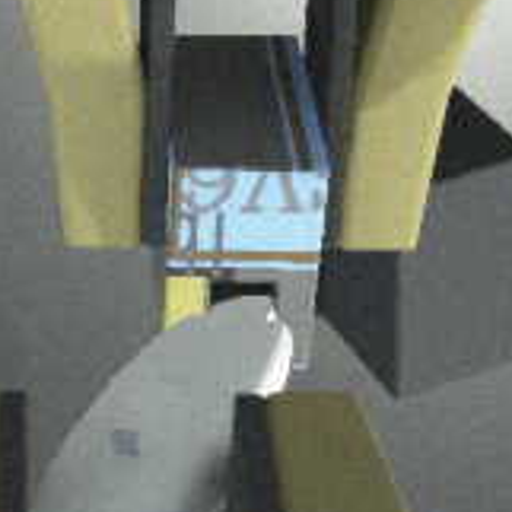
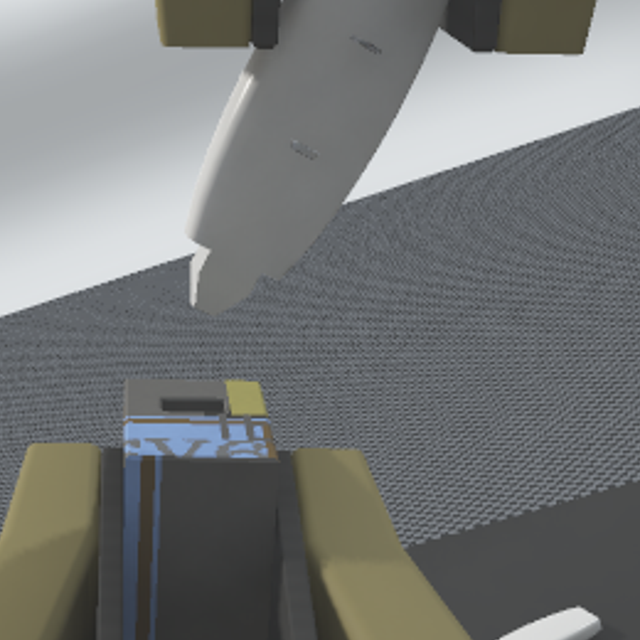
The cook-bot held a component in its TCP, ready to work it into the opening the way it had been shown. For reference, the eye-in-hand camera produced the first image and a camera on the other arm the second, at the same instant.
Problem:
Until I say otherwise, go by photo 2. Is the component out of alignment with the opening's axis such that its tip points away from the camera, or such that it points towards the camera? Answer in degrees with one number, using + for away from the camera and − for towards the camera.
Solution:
-4
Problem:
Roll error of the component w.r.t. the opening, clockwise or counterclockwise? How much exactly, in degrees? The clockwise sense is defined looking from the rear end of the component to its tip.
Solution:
counterclockwise, 13°
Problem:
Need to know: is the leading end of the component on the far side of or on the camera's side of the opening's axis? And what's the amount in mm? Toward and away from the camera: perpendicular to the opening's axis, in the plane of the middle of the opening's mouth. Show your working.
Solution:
Photo 2: tip at (203, 310), opening at (193, 404)
Photo 1: tip at (259, 301), opening at (242, 299)
Let g be the gap along the axis, d the offset away from photo 2's camera, and s the offset to the right in photo 2
s ≈ 0.6 mm
In photo 2 it looks 9.5 mm out along the axis: 0.94 g + 0.34 d = 9.5
In photo 1 it looks 0.4 mm out along the axis: 0.54 g + 0.81 d - 0.22 s = 0.4
Solving: g = 13.0 mm, d = -8.0 mm
Final answer: camera's side, 8.0 mm
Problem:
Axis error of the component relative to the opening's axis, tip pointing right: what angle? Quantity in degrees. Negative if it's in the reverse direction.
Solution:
-26
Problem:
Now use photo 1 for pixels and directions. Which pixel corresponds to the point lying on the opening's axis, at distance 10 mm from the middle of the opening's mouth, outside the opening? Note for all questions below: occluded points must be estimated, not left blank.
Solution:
(251, 353)
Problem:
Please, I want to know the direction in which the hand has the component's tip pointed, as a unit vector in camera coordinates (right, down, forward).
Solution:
[0.45, -0.55, 0.70]
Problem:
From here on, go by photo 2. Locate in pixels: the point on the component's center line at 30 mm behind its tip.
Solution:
(353, 32)
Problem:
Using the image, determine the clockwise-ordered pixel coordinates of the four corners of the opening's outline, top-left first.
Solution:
(161, 397), (223, 399), (225, 411), (162, 410)
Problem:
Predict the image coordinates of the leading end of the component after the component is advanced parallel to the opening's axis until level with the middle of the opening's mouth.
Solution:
(197, 431)
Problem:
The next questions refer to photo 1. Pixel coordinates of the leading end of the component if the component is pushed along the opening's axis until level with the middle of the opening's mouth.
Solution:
(247, 231)
